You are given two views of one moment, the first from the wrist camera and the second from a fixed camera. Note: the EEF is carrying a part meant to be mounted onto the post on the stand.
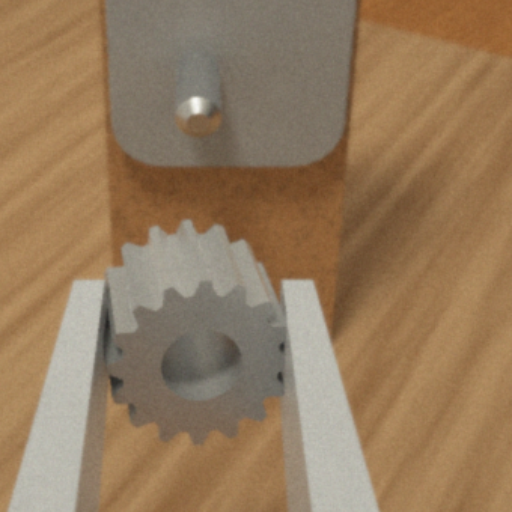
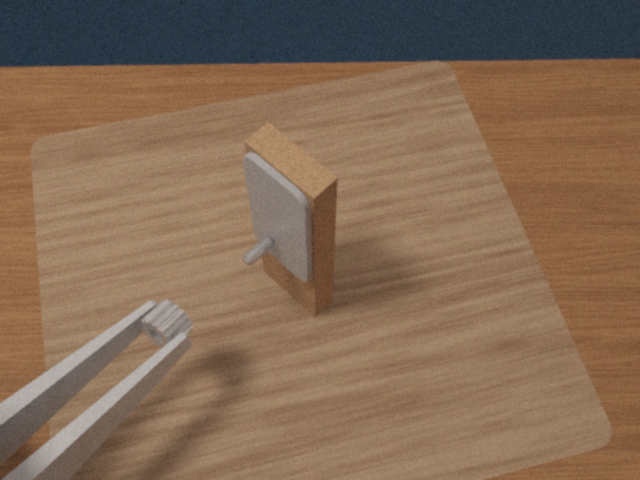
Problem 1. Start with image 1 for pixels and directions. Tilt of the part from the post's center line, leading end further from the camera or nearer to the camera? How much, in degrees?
12° further
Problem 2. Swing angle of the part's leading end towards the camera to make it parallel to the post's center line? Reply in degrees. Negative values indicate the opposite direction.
12
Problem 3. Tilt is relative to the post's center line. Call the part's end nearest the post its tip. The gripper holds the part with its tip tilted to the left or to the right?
The tip is tilted to the left.
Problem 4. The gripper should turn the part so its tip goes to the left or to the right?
So the tip goes to the right.
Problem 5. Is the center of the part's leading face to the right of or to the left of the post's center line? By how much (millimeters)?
2.0 mm left
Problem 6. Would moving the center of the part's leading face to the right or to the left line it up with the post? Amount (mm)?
2.0 mm right
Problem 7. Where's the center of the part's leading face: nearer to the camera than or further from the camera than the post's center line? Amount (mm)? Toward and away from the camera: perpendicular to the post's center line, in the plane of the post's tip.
1.9 mm nearer
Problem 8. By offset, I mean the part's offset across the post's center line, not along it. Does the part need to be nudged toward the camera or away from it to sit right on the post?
Away from it
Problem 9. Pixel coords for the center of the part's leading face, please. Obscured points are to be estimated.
(183, 297)
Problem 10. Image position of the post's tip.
(198, 123)
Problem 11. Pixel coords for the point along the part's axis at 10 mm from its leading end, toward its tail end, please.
(194, 338)
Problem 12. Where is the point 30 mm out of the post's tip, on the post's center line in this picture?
(198, 235)
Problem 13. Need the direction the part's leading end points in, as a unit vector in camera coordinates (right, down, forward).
[-0.14, -0.37, 0.92]
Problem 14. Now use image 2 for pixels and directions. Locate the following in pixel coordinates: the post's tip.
(245, 262)
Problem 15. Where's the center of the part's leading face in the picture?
(177, 315)
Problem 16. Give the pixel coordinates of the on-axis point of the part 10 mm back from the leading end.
(164, 328)
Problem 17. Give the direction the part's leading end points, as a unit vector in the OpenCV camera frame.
[0.58, -0.60, 0.55]
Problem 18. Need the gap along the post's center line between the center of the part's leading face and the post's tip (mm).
45.5
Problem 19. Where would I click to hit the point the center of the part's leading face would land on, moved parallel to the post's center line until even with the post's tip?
(242, 258)
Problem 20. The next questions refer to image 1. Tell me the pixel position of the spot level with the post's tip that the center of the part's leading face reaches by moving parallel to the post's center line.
(185, 113)
